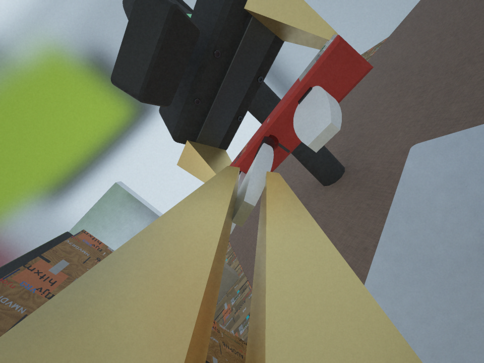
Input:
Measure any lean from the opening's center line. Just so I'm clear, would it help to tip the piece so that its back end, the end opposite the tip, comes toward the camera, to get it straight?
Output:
No
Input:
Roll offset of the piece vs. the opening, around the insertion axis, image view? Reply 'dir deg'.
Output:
ccw 11
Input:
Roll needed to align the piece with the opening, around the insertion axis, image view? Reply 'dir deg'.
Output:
cw 11
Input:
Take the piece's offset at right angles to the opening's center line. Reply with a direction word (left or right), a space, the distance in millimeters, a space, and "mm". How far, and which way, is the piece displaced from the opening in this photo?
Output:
left 1.9 mm
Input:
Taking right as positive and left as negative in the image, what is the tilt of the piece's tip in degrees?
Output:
3°
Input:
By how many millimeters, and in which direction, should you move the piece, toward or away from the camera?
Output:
1.6 mm away from the camera
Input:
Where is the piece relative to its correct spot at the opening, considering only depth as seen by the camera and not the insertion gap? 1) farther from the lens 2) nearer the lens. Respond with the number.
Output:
2
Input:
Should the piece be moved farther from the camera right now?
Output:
Yes
